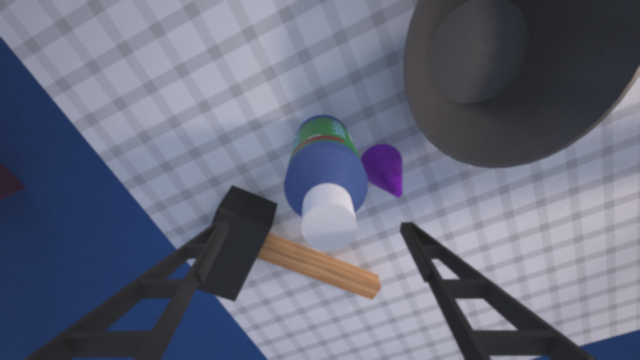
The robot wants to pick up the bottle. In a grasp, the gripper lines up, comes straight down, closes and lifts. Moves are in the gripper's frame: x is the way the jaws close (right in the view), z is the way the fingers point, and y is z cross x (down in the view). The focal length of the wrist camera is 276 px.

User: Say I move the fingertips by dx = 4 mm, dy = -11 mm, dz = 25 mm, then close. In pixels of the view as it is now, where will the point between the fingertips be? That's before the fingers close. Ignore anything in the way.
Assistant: (322, 185)

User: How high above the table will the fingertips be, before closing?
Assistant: 128 mm

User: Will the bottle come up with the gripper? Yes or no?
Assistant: No

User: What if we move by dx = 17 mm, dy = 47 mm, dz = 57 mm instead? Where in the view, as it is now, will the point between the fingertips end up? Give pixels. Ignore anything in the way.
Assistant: (337, 236)

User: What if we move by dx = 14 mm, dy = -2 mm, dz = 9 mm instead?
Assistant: (340, 212)

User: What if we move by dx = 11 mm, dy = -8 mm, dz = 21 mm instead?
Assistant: (334, 192)

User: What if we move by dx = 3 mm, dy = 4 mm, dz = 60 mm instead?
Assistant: (319, 183)

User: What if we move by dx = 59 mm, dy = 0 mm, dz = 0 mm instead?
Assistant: (431, 226)

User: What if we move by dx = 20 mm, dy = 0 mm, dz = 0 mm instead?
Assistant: (355, 226)

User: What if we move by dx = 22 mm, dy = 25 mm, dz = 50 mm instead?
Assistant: (346, 217)

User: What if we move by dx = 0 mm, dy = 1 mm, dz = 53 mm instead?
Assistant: (315, 183)
